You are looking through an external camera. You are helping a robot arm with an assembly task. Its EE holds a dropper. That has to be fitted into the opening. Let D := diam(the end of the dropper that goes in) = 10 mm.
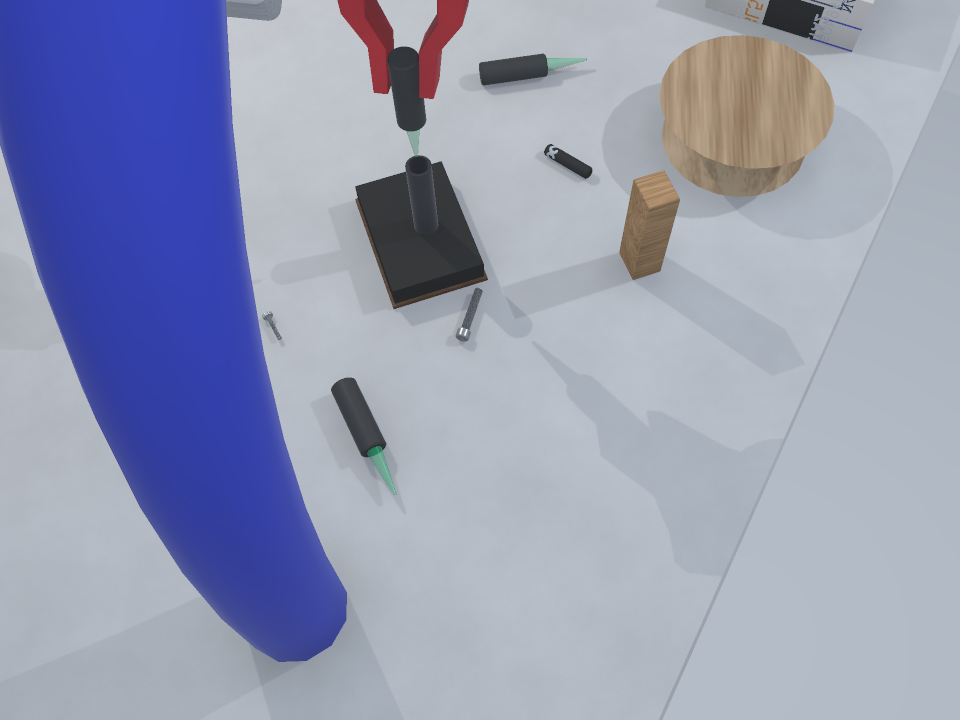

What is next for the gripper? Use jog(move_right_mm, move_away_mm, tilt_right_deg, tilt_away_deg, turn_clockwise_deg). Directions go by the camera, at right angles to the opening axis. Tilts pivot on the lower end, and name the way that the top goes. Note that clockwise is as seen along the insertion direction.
jog(0.4, 1.5, 0, 0, 0)
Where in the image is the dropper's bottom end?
(416, 155)
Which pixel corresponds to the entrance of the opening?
(418, 165)
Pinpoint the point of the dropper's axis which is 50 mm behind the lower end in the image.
(408, 100)
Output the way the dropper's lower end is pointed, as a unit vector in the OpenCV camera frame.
[0.03, 0.45, 0.89]
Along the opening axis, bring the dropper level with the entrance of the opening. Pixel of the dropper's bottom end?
(418, 167)
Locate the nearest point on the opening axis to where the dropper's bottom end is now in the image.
(416, 153)
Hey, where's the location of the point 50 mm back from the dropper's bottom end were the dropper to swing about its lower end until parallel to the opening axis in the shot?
(409, 100)
